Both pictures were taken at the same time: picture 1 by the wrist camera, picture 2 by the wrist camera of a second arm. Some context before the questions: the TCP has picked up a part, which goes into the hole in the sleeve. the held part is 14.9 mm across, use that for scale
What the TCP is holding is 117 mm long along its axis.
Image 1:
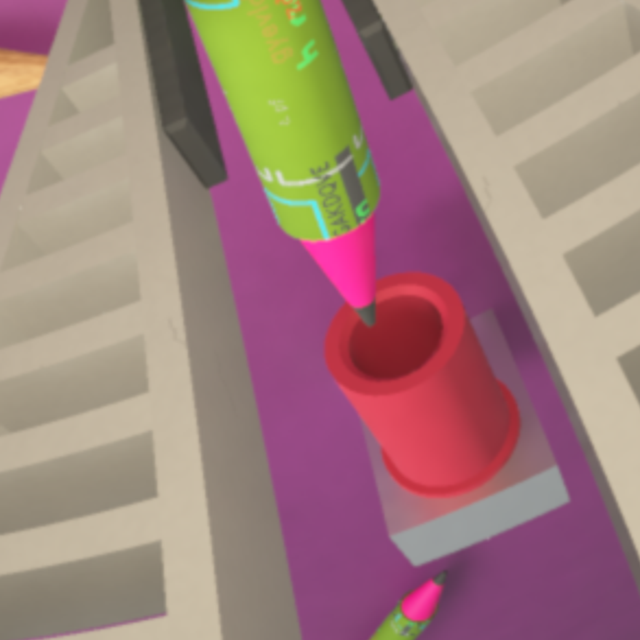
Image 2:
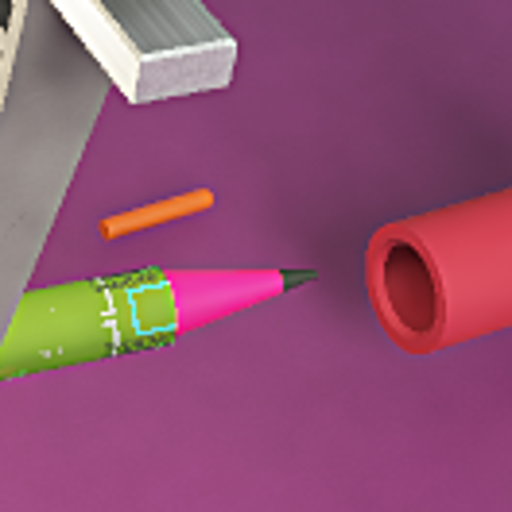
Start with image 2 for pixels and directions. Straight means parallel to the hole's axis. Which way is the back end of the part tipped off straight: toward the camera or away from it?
The back end is tipped away from the camera.
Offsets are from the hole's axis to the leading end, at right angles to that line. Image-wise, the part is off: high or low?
High
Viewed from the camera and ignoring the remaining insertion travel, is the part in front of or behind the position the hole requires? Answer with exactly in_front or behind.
in_front
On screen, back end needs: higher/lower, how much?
Lower, 5°
